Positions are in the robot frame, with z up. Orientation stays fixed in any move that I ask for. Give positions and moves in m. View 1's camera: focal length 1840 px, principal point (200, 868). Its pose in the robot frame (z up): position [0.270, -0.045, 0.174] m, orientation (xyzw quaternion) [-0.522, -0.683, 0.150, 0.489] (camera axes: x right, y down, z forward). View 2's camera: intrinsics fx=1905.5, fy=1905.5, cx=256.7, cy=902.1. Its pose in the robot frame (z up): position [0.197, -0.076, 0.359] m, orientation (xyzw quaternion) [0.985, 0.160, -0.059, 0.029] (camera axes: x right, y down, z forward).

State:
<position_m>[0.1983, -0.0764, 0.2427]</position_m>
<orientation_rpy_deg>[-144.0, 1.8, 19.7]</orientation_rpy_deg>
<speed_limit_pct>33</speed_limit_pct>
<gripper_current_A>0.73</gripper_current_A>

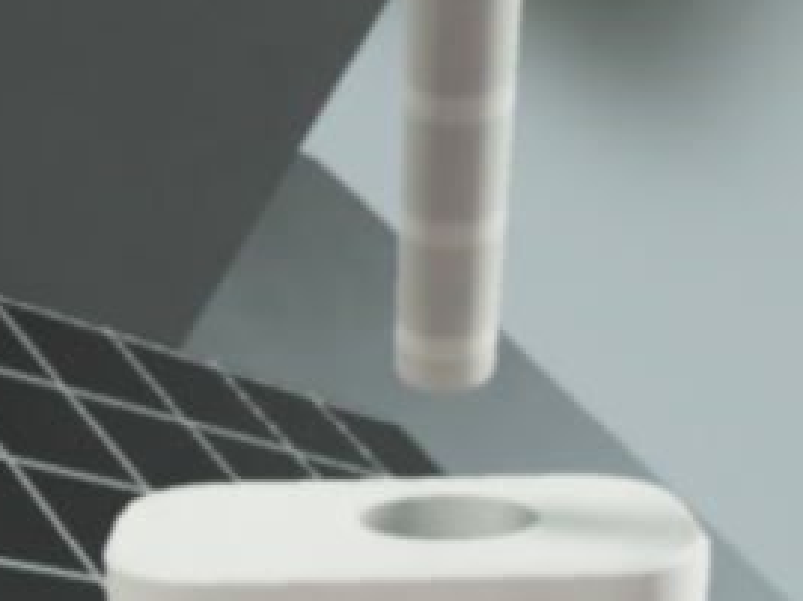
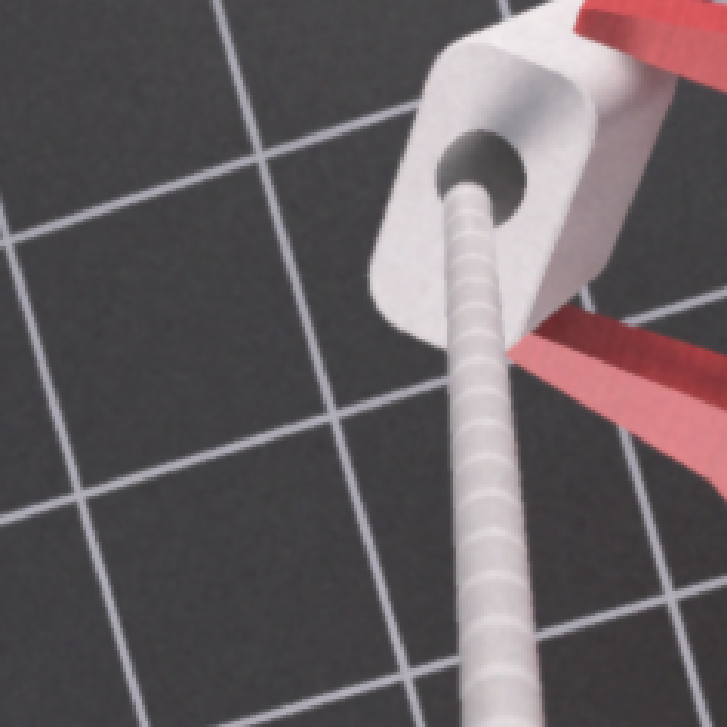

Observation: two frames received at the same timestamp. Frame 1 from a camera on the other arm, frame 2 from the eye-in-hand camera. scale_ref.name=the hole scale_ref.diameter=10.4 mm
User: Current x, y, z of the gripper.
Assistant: [0.1983, -0.0764, 0.2427]
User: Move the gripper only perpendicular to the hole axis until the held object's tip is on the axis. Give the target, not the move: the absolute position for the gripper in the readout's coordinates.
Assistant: [0.1966, -0.0757, 0.2428]
